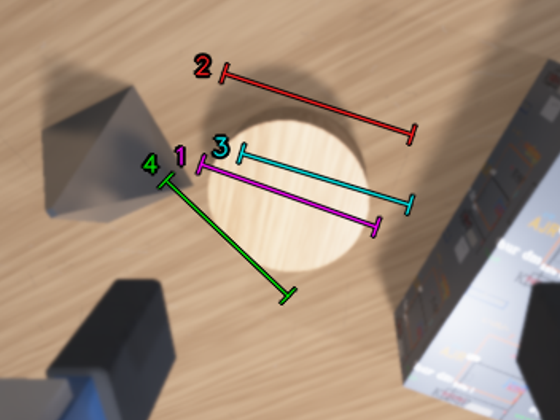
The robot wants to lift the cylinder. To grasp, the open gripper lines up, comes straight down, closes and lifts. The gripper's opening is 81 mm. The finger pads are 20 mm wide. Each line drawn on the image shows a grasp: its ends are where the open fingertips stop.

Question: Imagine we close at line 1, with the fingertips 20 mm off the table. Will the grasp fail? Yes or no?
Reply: No
